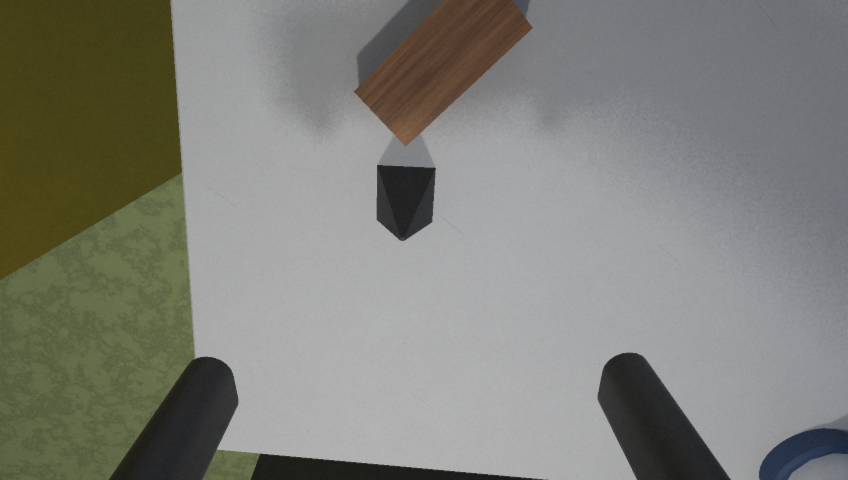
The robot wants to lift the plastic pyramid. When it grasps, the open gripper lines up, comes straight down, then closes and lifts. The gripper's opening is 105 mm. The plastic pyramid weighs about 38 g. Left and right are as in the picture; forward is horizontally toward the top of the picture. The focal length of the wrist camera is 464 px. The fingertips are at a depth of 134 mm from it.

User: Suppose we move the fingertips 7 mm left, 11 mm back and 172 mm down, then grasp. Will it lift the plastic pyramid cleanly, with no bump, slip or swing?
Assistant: Yes

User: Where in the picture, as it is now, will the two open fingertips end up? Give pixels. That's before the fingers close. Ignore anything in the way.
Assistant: [324, 211] and [488, 210]

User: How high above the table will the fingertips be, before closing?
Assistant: 27 mm
